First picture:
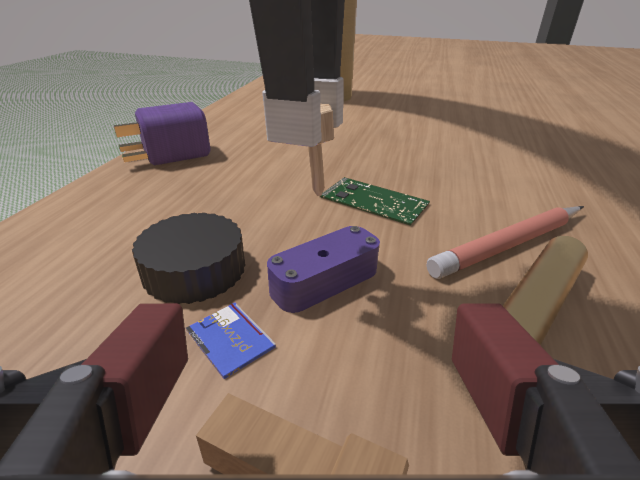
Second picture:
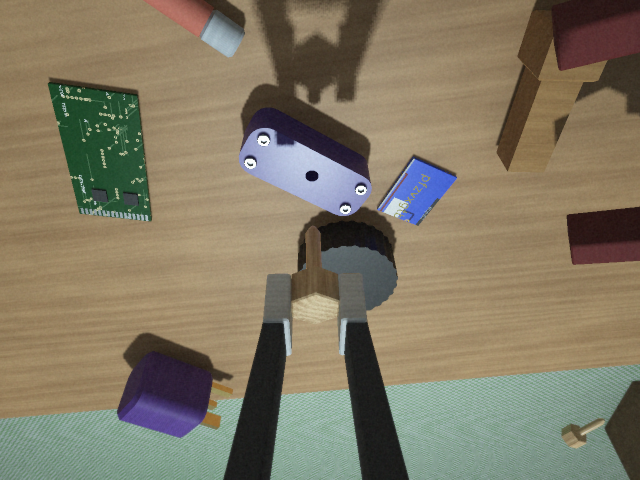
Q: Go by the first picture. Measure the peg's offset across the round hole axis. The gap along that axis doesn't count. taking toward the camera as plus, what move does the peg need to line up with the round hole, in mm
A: +0.7 mm
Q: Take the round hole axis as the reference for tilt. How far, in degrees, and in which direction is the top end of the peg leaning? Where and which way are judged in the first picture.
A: 5° to the left
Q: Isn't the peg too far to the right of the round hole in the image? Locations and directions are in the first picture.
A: No
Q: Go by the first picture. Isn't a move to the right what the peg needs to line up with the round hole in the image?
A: Yes
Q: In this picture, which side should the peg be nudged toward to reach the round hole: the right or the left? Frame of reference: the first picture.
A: It should be nudged toward the right.
